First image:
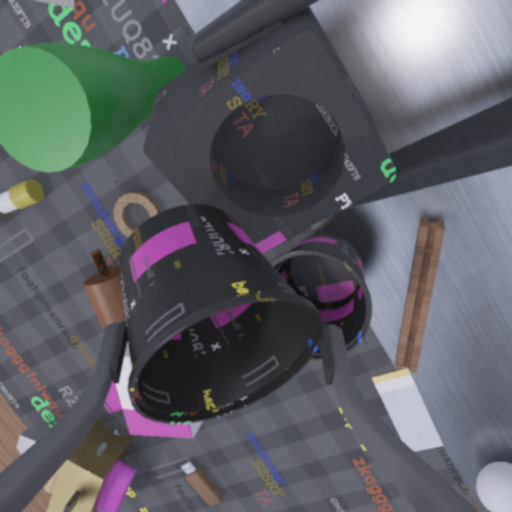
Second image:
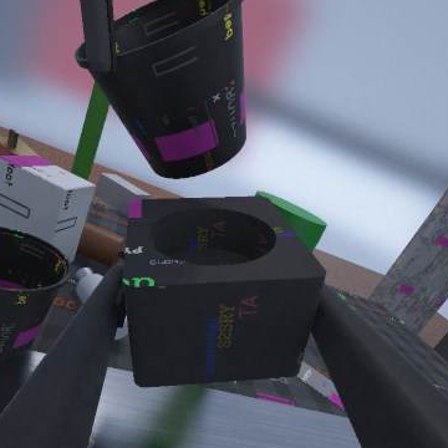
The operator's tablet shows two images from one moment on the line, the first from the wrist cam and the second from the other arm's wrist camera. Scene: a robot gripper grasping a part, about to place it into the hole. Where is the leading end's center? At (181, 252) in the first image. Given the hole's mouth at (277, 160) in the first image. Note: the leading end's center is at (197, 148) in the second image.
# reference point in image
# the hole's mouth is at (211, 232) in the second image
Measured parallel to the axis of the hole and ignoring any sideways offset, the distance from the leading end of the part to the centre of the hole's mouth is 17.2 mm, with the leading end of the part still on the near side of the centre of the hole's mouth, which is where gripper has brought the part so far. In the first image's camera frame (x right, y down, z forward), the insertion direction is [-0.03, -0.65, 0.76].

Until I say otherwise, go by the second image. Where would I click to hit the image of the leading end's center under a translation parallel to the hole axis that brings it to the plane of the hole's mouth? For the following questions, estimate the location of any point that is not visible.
(196, 193)
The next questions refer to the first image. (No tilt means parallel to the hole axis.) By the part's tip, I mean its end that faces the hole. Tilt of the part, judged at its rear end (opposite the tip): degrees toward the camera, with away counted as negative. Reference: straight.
-9.6°
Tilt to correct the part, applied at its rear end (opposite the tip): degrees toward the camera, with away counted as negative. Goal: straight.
9.6°
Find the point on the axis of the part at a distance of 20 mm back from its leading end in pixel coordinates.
(203, 302)
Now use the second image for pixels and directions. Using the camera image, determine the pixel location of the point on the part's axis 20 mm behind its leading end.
(180, 94)
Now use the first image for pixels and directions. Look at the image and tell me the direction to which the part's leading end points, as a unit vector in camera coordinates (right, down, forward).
[-0.38, -0.72, 0.58]
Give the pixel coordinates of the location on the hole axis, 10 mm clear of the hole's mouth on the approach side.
(279, 177)
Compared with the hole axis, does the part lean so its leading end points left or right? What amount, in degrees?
21.1° left
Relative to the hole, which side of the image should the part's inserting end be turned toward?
Right
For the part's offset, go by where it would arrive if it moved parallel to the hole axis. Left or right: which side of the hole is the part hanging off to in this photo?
left
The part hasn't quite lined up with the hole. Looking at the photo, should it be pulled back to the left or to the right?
It should be pulled back to the right.
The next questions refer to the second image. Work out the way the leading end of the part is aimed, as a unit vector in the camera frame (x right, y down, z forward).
[0.31, 0.63, 0.71]
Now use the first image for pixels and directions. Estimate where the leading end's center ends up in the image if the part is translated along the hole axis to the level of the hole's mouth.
(184, 219)
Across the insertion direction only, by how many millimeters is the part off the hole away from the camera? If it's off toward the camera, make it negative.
+22 mm
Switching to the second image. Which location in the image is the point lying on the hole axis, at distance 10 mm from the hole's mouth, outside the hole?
(213, 202)
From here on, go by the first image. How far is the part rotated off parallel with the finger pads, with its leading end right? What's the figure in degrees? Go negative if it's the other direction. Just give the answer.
-21.2
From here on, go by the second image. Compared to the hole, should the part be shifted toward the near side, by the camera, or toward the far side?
Toward the near side, 35 mm.
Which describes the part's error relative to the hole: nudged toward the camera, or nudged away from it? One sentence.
It's nudged away from the camera.
